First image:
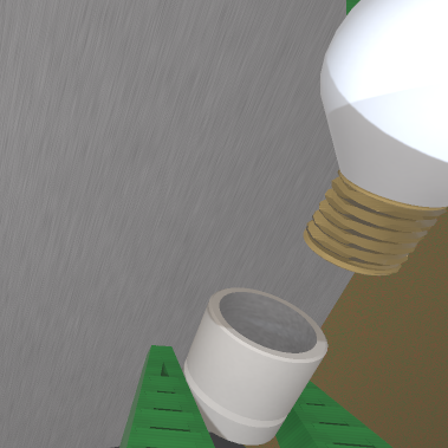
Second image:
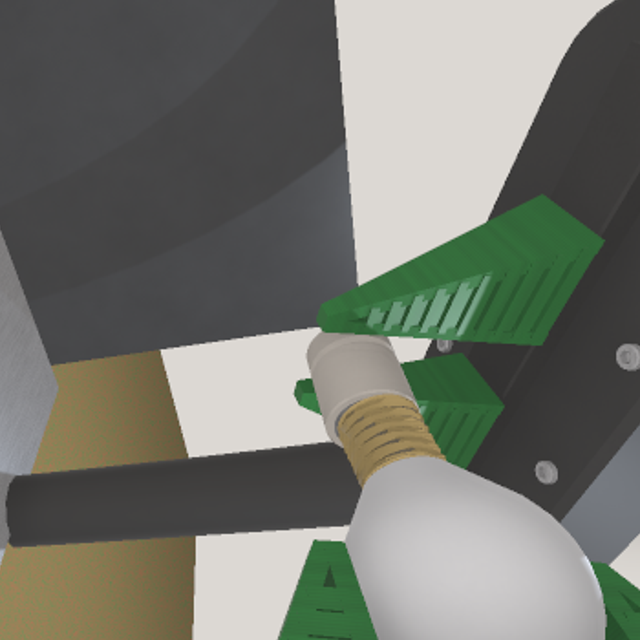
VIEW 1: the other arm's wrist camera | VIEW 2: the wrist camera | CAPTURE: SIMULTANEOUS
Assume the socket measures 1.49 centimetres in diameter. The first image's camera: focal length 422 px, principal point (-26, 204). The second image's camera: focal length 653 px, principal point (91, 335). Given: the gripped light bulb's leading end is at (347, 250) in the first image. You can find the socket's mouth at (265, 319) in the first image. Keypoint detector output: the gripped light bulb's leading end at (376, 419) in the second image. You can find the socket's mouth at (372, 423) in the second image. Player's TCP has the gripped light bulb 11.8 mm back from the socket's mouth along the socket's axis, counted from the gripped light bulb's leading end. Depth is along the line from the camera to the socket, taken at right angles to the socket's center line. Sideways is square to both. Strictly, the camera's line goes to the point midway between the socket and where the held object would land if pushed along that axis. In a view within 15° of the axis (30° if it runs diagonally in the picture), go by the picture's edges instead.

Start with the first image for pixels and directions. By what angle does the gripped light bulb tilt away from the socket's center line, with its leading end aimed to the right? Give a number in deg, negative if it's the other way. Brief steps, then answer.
Leading end at (347, 250)
20 mm back along its center line: (418, 146)
If it were straight, that would be at (408, 141)
The difference has a component of 11.2 px to the right
At about 9.13 px/mm, that's 11.2 / 9.13 = 1.2 mm
Its back end leans asin(1.2 / 20) = 3° that way, so its leading end points to the left
Answer: -3
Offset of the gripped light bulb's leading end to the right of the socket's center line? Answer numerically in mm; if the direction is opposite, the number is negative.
5.4
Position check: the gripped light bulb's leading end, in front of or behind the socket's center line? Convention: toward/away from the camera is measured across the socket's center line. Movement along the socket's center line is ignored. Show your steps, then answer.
The first image: leading end at (347, 250), socket at (265, 319)
The second image: leading end at (376, 419), socket at (372, 423)
Let g be the gap along the axis, d the offset away from the first image's camera, and s the offset to the right in the first image
s ≈ 5.4 mm
In the first image it looks 17.0 mm out along the axis: 0.83 g + 0.56 d - 0.02 s = 17.0
In the second image it looks -0.4 mm out along the axis: 0.75 g - 0.62 d - 0.22 s = -0.4
Solving: g = 11.8 mm, d = 13.0 mm
Answer: behind
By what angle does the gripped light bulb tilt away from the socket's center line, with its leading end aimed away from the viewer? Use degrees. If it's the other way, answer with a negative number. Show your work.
If it were straight, the gripped light bulb would be seen about 66° from end-on
It's seen about 61° from end-on
Its back end leans 66 - 61 = 5° toward the viewer, so its leading end points away from the viewer
Answer: 5
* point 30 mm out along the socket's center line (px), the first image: (343, 163)
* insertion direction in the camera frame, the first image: [-0.03, 0.87, 0.48]
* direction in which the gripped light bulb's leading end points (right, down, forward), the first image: [-0.02, 0.82, 0.57]
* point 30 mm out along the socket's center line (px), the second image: (419, 555)
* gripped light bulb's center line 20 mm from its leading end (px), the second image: (423, 517)
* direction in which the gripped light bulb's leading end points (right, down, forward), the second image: [-0.02, -0.64, 0.77]
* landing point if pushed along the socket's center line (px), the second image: (359, 374)
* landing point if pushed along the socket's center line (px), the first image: (318, 301)
